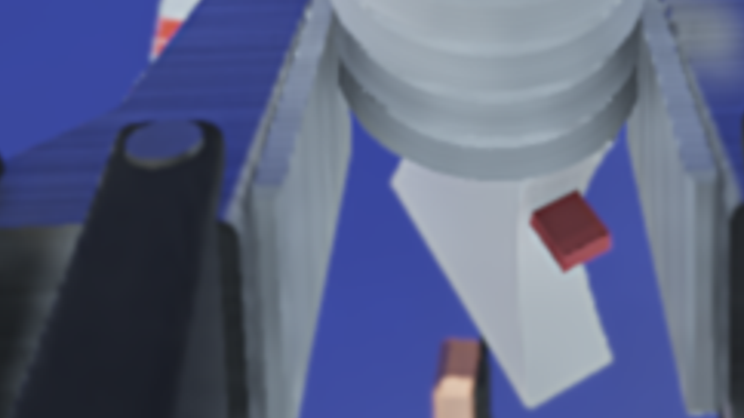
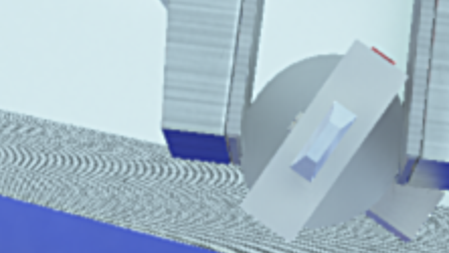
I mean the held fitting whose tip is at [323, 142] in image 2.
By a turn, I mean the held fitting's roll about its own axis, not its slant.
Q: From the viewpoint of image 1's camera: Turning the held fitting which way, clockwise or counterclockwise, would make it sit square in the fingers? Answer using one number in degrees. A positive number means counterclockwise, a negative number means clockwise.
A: -28.5

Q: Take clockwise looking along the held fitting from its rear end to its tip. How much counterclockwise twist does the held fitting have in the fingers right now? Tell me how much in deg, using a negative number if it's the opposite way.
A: 28.5

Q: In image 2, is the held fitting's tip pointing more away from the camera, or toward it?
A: toward

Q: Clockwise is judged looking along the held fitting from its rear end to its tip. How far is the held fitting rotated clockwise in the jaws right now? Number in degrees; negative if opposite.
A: -28.5

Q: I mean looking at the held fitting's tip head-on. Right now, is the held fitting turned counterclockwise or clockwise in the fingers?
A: clockwise
